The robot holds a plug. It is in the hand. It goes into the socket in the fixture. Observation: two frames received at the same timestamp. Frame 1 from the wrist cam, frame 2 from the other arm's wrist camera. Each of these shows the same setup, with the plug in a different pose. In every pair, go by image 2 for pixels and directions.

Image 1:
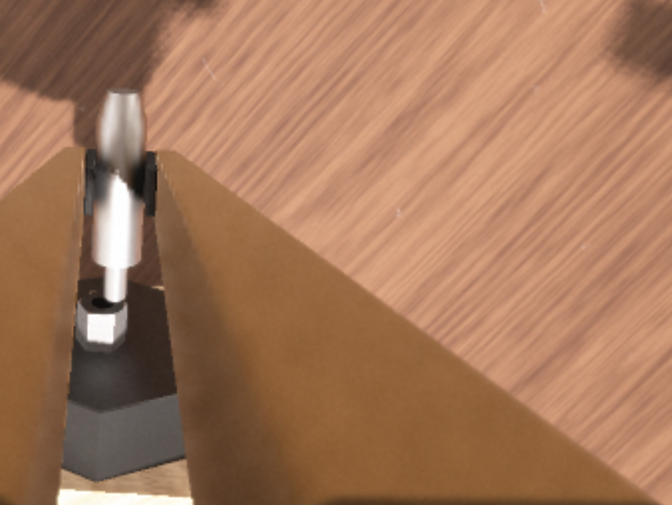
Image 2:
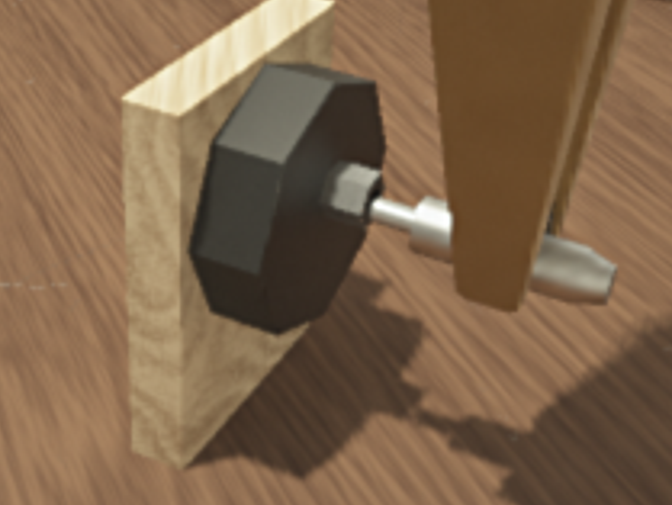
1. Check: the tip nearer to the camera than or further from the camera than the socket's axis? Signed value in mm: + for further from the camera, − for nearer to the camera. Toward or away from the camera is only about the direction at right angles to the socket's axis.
-2.5
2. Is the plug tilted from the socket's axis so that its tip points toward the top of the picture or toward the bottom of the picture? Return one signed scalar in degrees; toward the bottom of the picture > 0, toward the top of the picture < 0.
-0.9

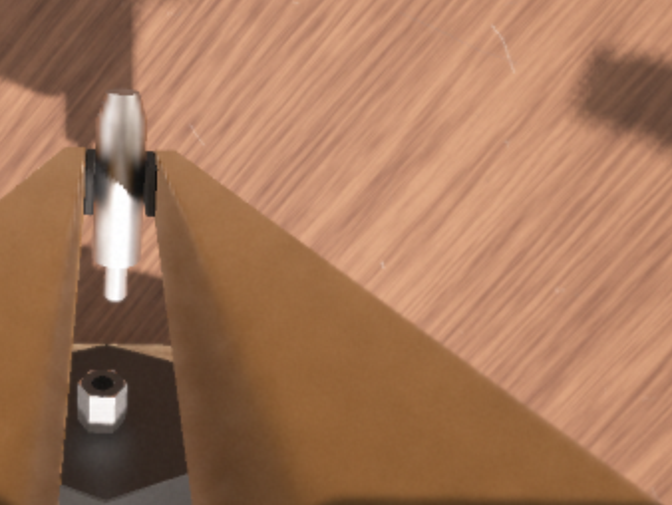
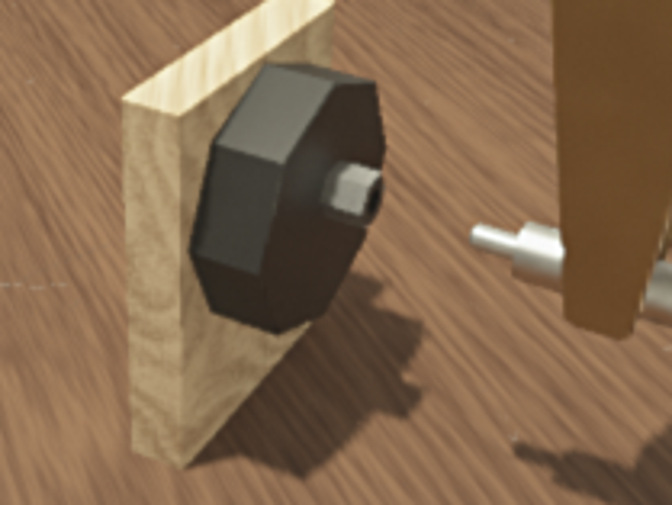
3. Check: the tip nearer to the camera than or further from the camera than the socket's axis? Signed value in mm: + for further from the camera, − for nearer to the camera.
-2.2
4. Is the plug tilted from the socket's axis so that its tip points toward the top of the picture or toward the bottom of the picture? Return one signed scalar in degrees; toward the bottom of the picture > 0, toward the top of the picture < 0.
0.0

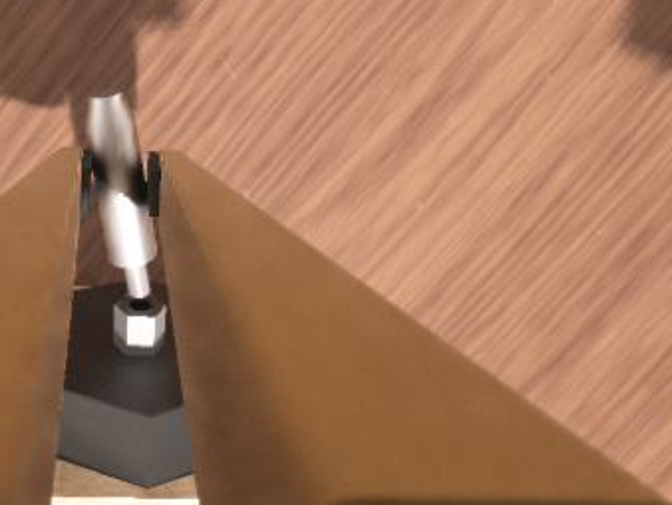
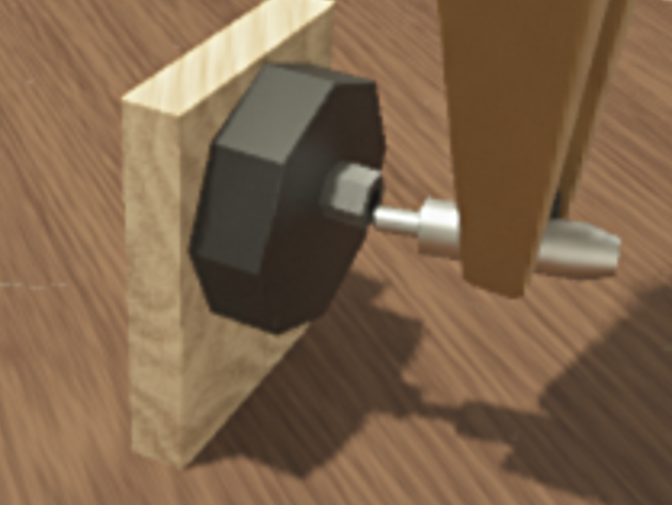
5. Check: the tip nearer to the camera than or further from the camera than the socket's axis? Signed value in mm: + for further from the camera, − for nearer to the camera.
2.4
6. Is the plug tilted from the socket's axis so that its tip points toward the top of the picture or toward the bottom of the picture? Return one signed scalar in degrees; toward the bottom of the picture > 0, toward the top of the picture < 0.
7.6

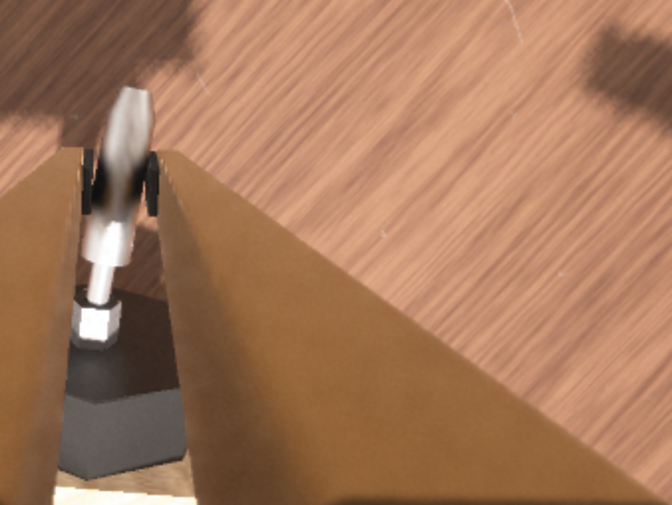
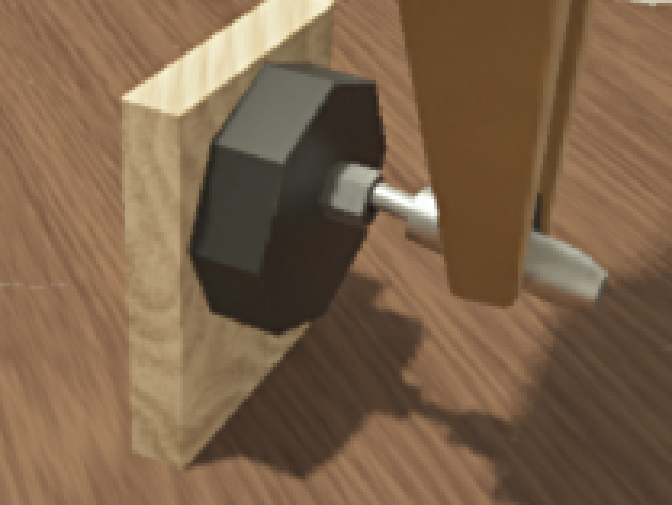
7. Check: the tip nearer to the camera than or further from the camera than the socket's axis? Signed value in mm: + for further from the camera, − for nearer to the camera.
-1.2
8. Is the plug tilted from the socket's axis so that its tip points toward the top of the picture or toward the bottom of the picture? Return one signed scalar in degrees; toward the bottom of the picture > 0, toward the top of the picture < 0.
-6.3
